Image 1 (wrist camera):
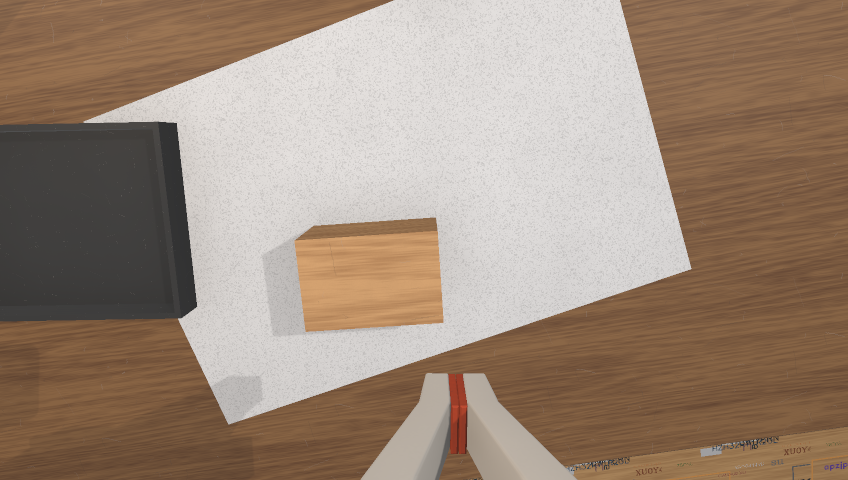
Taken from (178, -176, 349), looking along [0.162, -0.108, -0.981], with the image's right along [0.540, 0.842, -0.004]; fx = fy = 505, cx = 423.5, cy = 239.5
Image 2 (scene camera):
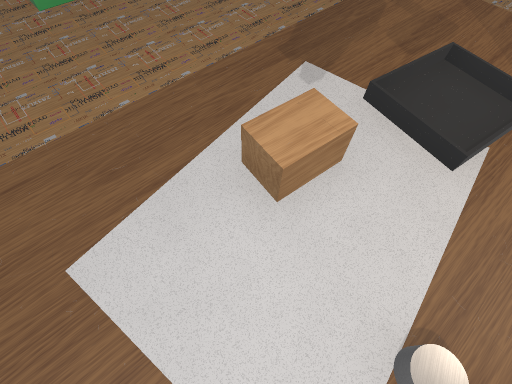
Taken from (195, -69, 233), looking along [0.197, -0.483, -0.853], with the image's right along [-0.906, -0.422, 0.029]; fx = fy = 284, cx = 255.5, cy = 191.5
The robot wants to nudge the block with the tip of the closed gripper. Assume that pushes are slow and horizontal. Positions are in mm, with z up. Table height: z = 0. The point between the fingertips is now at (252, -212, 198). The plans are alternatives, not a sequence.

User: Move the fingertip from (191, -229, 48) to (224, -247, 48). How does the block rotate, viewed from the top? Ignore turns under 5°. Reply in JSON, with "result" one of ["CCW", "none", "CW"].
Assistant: {"result": "none"}

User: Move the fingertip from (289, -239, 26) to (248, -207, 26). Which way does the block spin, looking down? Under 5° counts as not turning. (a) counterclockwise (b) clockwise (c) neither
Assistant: a

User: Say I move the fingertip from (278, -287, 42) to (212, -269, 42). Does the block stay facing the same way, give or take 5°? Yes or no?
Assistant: No

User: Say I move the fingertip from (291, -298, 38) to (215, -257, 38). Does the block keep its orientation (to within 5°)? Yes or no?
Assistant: No

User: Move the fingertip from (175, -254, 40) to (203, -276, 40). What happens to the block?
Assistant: It slides, and turns counterclockwise by about 25° (seen from above).

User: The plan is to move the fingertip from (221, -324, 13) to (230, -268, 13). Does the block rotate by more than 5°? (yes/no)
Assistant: no

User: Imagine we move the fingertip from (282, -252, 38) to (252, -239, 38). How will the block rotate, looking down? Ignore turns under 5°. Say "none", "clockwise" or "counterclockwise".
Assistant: counterclockwise

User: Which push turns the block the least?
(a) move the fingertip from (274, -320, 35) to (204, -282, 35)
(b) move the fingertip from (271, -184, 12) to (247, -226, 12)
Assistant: (b)
